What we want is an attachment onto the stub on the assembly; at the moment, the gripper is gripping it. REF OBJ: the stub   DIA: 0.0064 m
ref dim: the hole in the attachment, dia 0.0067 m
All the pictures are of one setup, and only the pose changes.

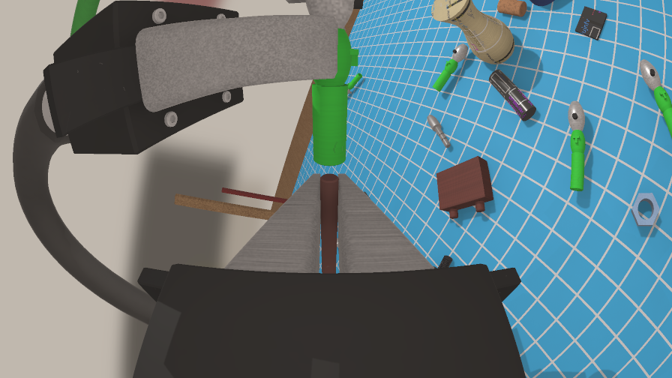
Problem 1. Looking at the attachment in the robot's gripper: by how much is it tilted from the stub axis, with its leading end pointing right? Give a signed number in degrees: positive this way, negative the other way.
0.0
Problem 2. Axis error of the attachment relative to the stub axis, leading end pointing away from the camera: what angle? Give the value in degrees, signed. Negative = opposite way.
0.0
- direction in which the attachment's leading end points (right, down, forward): [0.00, 0.85, 0.53]

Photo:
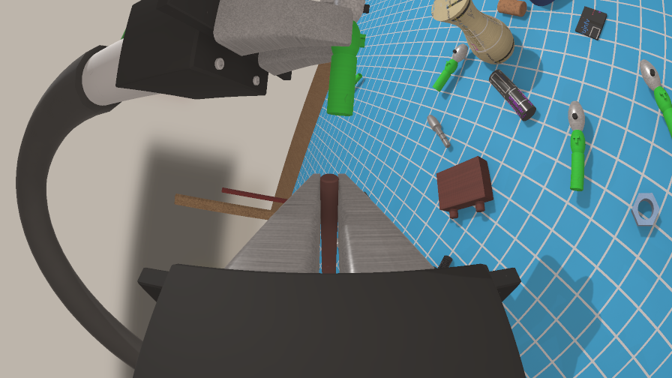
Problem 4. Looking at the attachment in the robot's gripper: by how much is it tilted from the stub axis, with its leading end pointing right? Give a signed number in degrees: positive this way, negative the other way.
-3.9
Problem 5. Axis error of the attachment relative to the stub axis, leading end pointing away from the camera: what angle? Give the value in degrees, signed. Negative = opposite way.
-19.5
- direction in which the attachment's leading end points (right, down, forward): [-0.08, 0.97, 0.22]

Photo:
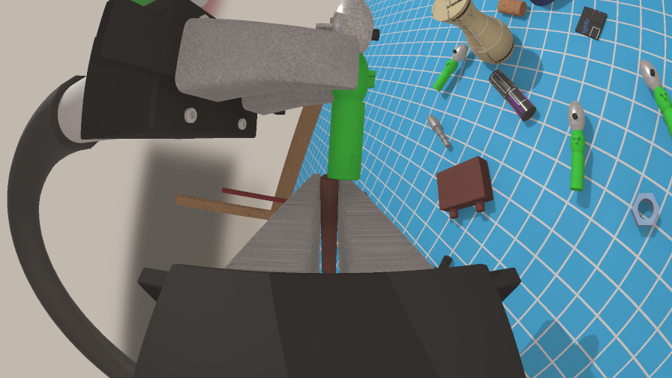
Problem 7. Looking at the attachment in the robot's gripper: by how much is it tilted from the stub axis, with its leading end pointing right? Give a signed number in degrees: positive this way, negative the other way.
-2.6
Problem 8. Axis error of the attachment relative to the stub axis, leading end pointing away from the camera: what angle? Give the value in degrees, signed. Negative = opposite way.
-21.7
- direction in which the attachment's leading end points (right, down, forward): [-0.06, 0.98, 0.18]

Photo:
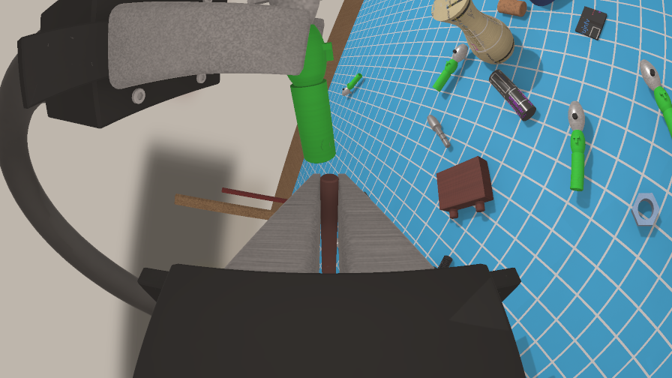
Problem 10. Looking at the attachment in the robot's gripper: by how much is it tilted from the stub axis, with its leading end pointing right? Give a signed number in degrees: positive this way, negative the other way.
7.3
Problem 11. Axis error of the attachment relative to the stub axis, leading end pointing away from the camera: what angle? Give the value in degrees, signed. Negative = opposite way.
6.6
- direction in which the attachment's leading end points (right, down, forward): [0.12, 0.78, 0.62]
